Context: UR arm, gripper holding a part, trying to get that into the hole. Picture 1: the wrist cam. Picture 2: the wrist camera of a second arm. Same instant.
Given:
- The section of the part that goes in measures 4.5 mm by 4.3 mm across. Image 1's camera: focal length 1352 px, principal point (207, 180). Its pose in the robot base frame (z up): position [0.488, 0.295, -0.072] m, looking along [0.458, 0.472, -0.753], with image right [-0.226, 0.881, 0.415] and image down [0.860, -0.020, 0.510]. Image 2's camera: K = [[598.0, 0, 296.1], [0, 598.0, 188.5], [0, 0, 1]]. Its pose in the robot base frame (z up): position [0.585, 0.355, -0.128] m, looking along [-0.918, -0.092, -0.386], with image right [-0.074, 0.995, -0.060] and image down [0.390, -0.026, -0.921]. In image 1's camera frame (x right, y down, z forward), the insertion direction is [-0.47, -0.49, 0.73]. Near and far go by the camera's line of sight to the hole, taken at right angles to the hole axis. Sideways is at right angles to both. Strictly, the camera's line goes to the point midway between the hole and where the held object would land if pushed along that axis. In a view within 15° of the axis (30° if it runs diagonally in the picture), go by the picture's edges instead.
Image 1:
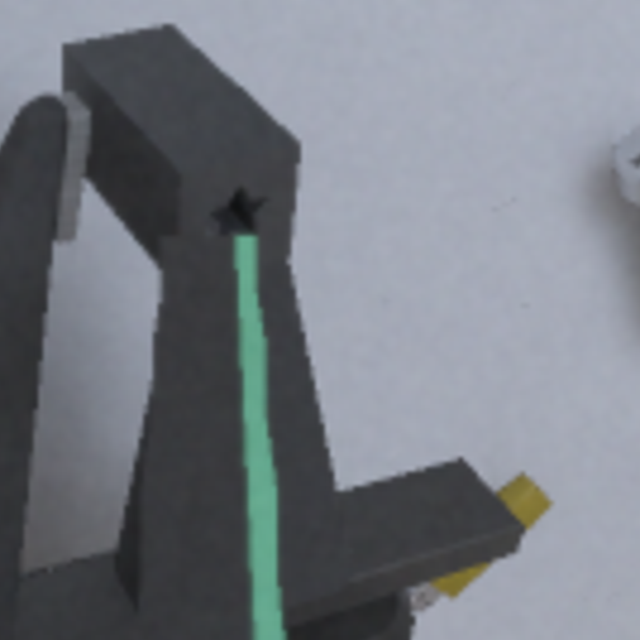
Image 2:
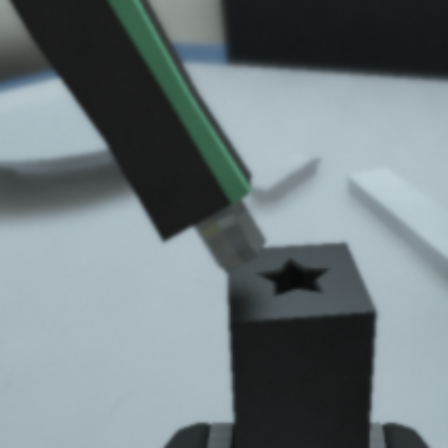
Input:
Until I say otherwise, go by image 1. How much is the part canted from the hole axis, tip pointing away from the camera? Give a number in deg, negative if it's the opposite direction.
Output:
+26

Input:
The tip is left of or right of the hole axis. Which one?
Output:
Left

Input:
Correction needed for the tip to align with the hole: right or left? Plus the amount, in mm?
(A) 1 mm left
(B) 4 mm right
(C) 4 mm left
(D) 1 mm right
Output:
B

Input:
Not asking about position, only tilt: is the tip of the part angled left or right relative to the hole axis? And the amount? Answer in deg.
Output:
Right, 16°

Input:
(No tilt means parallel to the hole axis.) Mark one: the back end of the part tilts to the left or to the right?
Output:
left
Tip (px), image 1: (207, 254)
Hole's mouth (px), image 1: (238, 217)
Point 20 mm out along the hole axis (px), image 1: (372, 360)
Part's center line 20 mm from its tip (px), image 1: (207, 382)
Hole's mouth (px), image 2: (294, 277)
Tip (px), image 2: (243, 258)
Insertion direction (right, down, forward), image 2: [0.00, 0.93, 0.38]
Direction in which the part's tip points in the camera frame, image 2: [0.49, 0.85, 0.21]
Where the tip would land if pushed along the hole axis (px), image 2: (244, 286)
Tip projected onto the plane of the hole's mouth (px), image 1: (193, 237)

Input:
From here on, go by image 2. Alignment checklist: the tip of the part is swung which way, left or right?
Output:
right

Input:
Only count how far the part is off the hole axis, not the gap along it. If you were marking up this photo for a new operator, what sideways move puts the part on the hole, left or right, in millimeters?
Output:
Right, 4 mm

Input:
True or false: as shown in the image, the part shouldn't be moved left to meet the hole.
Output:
True
